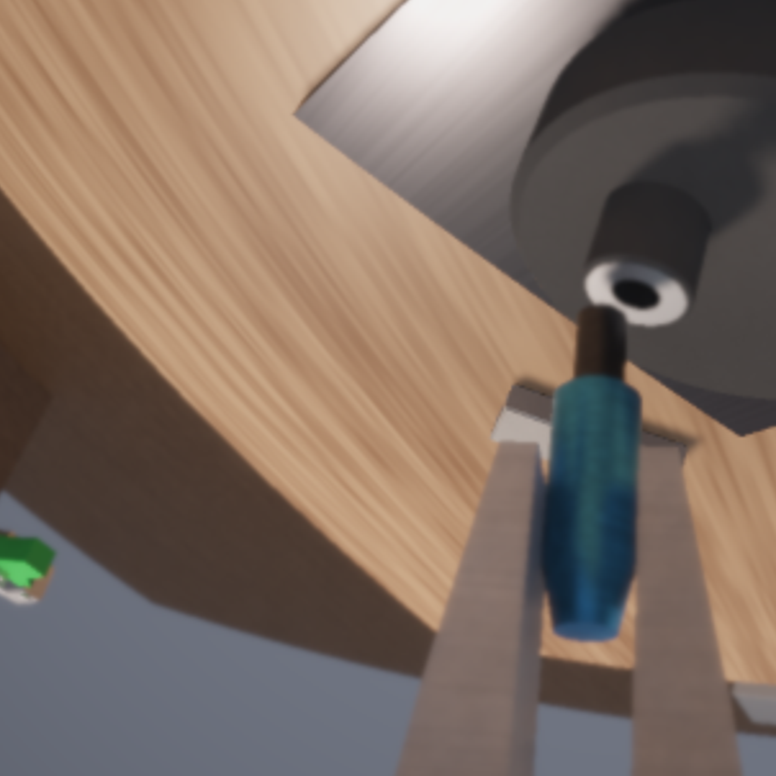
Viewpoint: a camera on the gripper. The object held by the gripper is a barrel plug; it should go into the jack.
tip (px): (603, 312)
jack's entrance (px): (636, 294)
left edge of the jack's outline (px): (610, 287)
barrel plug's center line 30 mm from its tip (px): (588, 573)
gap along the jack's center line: 2.8 mm
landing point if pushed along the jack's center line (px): (608, 292)
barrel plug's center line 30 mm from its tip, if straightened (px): (527, 566)
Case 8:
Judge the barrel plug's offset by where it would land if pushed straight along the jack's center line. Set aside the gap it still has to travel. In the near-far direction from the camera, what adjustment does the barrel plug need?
Move it nearer the camera.
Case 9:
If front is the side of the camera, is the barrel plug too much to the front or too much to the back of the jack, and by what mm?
Too much to the back, 1.1 mm.
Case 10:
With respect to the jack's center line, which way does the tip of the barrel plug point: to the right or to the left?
left
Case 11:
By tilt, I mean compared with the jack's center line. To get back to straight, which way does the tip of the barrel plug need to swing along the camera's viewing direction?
Toward the camera
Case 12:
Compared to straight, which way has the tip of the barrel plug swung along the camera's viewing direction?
Away from the camera
